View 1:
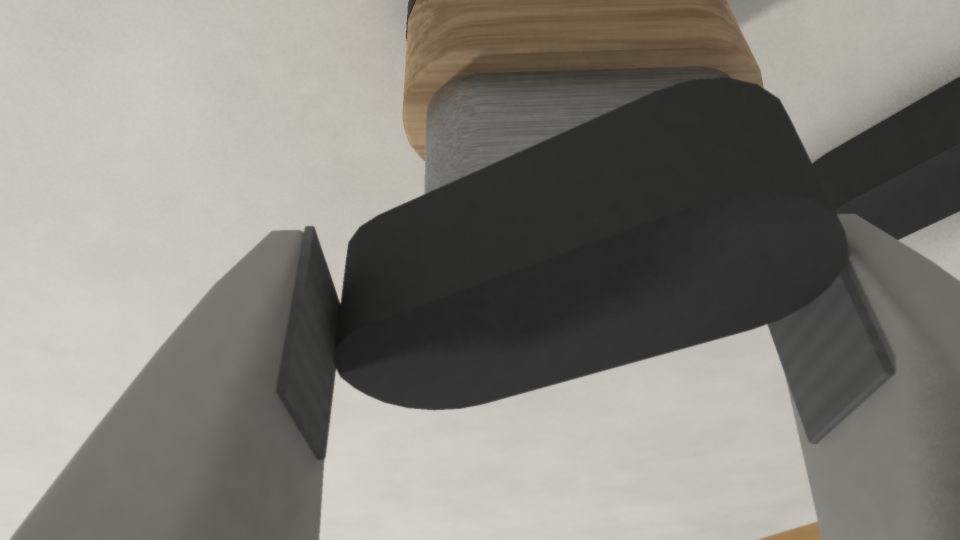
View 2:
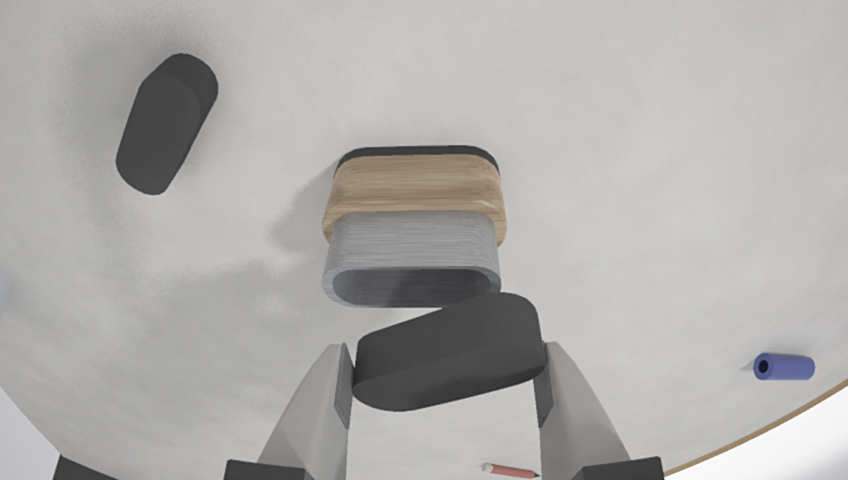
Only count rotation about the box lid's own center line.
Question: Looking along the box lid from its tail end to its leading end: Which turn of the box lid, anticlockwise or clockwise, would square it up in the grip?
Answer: clockwise
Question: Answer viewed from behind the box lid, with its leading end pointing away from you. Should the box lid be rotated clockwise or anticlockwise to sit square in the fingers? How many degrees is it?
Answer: clockwise, 30°
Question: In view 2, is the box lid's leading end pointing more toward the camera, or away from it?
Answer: away
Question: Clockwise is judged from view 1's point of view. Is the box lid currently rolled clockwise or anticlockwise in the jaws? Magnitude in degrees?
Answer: anticlockwise, 30°
